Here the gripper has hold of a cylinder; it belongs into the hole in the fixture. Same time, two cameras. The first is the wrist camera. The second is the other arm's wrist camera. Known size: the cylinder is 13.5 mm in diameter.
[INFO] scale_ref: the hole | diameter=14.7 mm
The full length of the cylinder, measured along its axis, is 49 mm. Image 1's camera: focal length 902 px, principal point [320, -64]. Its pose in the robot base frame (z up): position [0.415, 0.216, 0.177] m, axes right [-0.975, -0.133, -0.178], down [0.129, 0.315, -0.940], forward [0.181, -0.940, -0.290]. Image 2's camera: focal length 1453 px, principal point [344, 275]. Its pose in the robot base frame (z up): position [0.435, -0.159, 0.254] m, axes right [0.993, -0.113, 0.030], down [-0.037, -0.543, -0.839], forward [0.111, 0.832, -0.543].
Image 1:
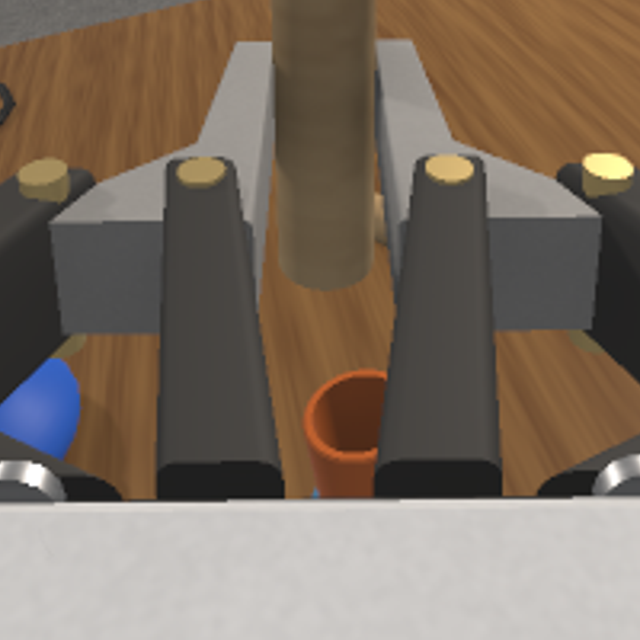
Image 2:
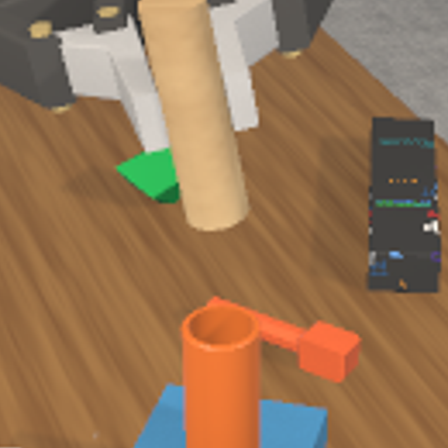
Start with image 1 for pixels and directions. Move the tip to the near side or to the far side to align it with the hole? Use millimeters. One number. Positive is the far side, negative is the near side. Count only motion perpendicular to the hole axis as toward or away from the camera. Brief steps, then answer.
Image 1: tip at [326, 258], hole at [359, 412]
Image 2: tip at [218, 212], hole at [221, 325]
Let g be the gap along the axis, d the offset away from image 1's camera, and s the offset to the right in image 1
s ≈ -0.1 mm
In image 1 it looks 19.9 mm out along the axis: 0.71 g + 0.7 d = 19.9
In image 2 it looks 24.2 mm out along the axis: 0.82 g - 0.55 d - 0.16 s = 24.2
Solving: g = 28.9 mm, d = -0.9 mm
Answer: 0.9

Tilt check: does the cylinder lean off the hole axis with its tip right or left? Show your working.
Tip at [326, 258]
30 mm back along its center line: [324, 67]
If it were straight, that would be at [286, 69]
The difference has a component of 37.3 px right
At about 7.54 px/mm, that's 37.3 / 7.54 = 4.9 mm
Its back end leans asin(4.9 / 30) = 9° that way, so its tip points left
Answer: left
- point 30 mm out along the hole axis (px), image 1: [324, 247]
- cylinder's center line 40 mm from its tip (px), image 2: [181, 43]
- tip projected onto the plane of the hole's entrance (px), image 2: [220, 323]
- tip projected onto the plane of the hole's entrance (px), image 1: [359, 417]
